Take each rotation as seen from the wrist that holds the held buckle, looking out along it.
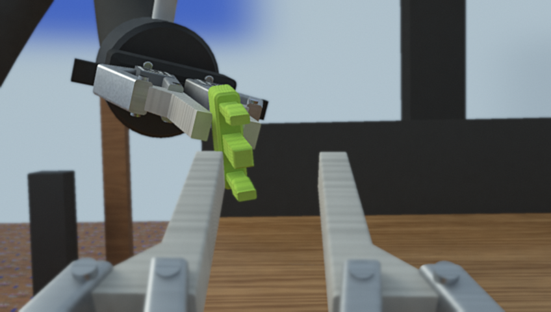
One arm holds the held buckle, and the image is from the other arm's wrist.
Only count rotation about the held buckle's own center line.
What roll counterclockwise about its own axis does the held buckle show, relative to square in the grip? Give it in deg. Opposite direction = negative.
-20.0

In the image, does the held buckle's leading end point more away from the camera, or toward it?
Toward
